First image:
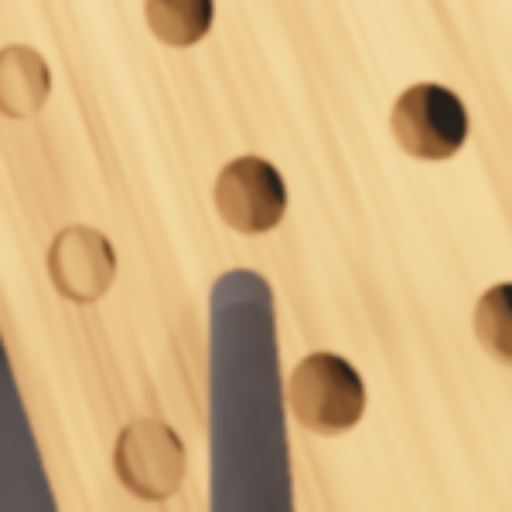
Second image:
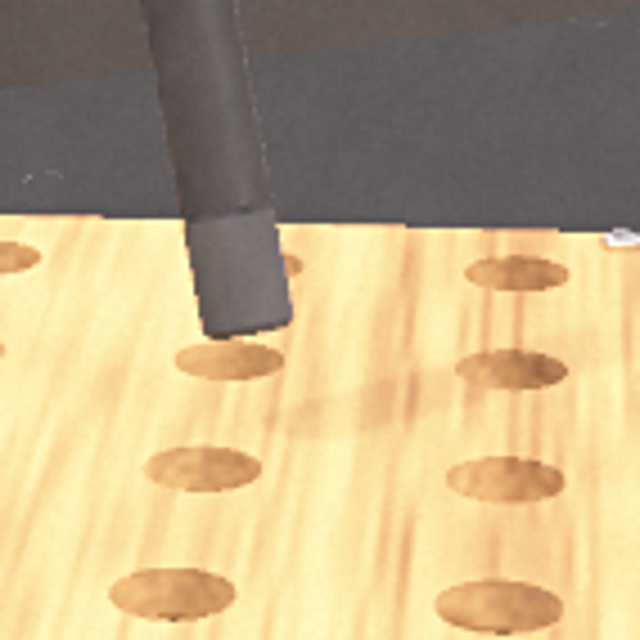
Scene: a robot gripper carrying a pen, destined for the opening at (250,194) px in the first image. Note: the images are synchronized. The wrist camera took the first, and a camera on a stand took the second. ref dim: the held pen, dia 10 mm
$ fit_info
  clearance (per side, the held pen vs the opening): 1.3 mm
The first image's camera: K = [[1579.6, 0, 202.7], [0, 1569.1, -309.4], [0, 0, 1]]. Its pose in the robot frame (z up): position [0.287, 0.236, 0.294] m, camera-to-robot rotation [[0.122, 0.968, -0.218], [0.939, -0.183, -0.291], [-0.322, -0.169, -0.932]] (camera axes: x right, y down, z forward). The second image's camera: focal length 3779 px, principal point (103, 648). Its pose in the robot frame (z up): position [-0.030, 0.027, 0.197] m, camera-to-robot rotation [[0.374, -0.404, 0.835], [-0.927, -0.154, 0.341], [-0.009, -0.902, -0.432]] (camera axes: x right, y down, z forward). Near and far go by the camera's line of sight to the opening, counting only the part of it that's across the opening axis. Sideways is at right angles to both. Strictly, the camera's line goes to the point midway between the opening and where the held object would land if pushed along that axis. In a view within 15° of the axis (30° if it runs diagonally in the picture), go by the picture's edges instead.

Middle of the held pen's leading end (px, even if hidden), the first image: (241, 297)
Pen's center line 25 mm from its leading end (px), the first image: (244, 370)
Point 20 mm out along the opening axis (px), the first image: (210, 212)
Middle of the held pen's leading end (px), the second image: (249, 334)
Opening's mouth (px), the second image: (202, 468)
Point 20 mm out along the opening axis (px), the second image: (203, 289)
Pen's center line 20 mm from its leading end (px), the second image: (215, 148)
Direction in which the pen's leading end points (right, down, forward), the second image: [0.19, 0.98, 0.11]
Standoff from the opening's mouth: 0.0102 m
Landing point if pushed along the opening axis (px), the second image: (249, 422)
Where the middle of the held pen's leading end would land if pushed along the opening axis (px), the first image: (260, 285)
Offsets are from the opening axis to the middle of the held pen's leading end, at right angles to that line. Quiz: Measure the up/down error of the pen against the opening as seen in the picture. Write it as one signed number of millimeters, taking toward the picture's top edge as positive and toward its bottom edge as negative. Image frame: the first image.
-12.8 mm
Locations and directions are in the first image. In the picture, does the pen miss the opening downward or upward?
It misses downward in the picture.
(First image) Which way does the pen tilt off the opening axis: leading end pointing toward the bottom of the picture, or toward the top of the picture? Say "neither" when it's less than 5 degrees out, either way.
Up
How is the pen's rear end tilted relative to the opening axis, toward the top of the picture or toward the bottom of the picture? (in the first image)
Down
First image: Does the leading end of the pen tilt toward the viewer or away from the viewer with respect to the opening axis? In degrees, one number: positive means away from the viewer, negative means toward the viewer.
11
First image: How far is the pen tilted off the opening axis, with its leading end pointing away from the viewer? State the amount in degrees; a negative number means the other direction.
11
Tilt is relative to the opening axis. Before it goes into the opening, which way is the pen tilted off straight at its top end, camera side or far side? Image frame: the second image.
Far side
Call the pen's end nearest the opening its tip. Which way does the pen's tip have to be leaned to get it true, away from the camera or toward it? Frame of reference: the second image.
Away
